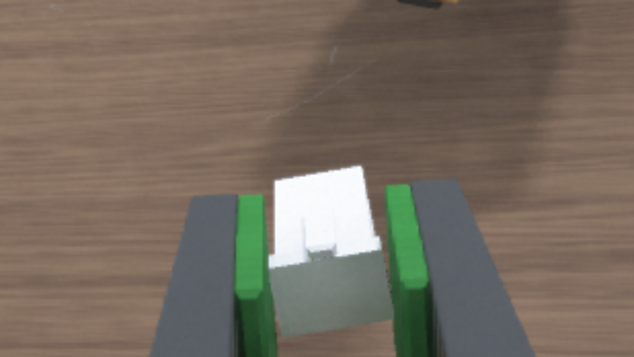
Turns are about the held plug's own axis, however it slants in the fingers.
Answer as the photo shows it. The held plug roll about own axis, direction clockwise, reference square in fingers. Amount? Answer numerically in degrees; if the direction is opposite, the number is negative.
-7

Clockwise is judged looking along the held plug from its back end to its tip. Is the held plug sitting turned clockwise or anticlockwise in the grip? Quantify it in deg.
anticlockwise, 7 deg

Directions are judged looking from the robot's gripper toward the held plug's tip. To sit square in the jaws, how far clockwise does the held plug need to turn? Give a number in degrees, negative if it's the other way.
+7

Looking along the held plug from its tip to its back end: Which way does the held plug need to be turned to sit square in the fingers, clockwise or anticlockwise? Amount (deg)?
anticlockwise, 7 deg
